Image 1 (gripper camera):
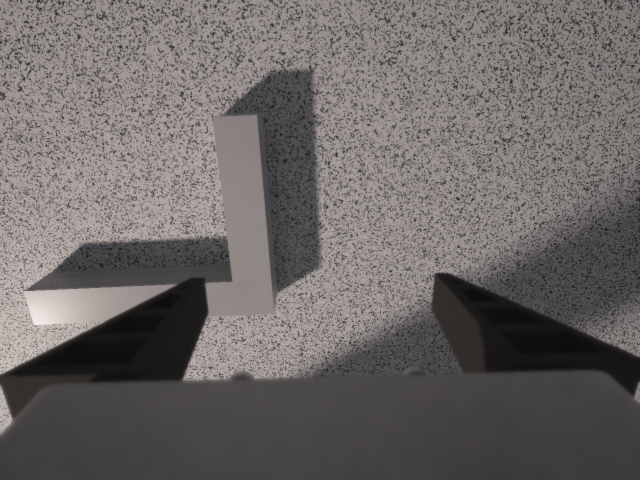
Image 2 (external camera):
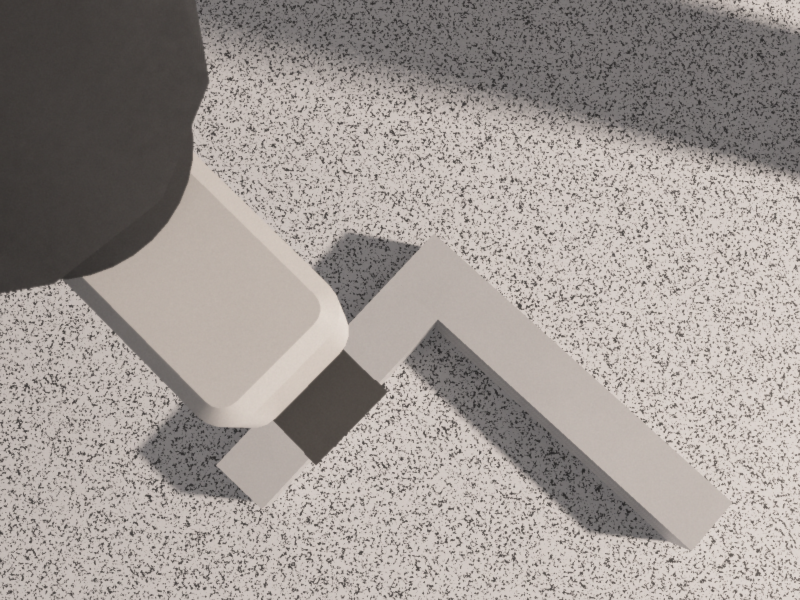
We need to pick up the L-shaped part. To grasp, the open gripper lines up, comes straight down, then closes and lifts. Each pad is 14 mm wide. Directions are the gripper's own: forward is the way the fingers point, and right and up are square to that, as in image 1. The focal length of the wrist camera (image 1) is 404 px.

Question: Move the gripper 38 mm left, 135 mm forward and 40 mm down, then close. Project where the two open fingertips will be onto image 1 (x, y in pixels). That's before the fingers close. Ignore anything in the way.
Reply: (203, 257) and (317, 255)

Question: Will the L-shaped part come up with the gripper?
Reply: Yes

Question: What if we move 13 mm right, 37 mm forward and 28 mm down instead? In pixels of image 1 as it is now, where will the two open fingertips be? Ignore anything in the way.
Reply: (259, 312) and (431, 308)

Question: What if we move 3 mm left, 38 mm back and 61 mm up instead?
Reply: (114, 119) and (494, 115)

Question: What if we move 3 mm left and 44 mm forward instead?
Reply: (222, 249) and (397, 246)

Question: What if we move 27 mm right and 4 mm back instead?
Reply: (283, 299) and (514, 295)
